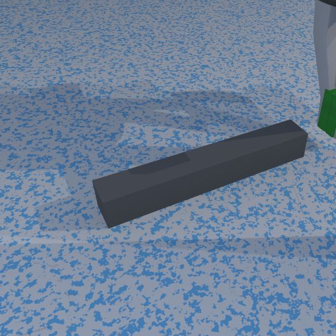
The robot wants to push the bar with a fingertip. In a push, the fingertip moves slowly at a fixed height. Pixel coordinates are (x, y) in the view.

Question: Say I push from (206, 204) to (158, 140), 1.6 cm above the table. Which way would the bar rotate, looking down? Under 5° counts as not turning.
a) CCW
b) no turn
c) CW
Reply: c
